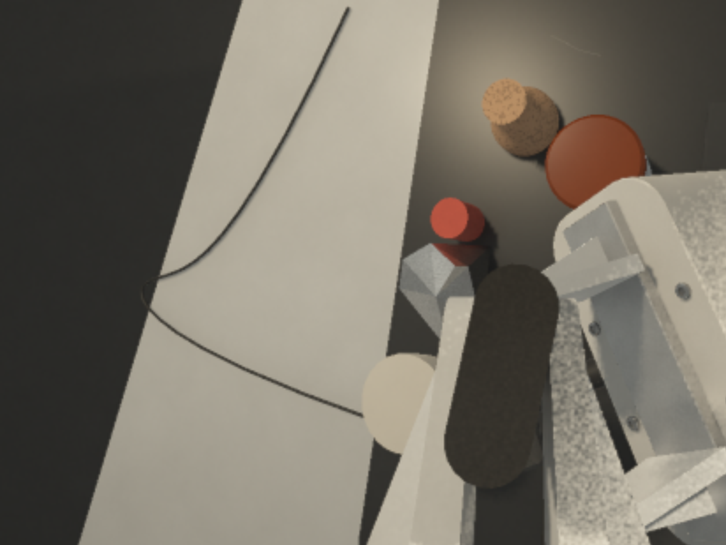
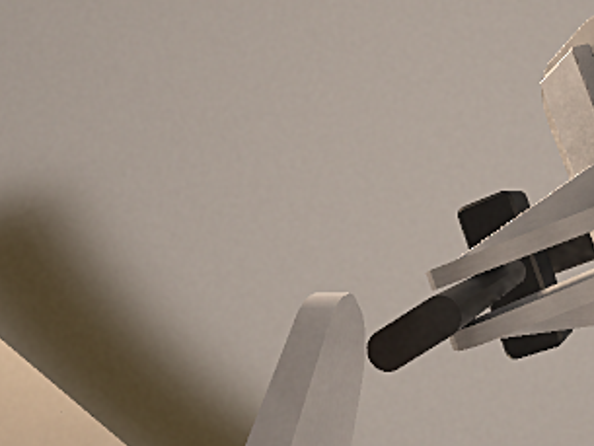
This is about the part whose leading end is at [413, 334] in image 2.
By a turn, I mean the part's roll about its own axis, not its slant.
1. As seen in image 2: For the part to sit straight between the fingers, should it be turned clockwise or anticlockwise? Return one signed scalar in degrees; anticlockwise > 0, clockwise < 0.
-12
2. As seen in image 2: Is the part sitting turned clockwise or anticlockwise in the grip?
anticlockwise
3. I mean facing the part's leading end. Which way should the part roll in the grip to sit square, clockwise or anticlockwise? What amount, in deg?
12 degrees clockwise
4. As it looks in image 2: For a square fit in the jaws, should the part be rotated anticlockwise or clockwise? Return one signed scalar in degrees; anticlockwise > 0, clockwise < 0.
-12
